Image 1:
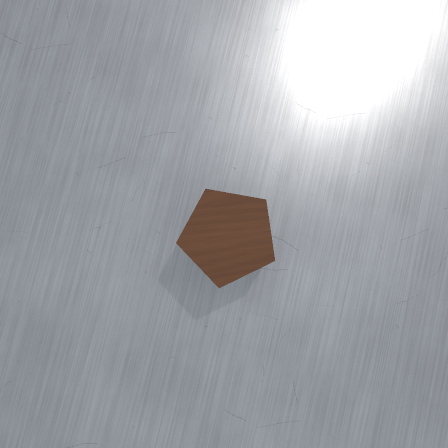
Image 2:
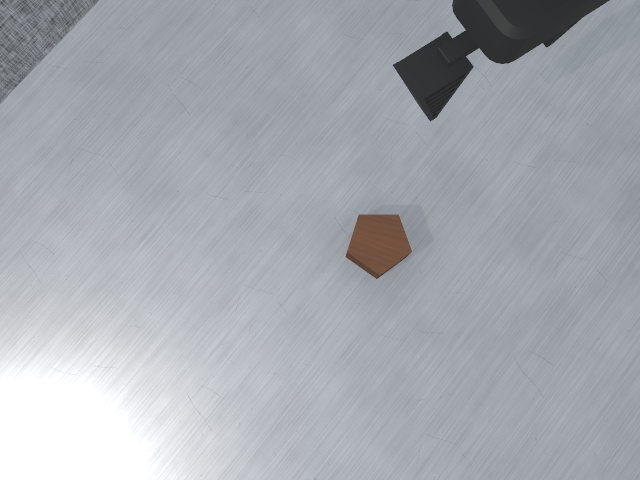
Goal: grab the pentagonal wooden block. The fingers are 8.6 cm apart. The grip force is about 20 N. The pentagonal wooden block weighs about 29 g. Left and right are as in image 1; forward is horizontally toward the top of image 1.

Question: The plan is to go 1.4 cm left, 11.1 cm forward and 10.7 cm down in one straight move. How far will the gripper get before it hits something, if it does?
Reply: All the way
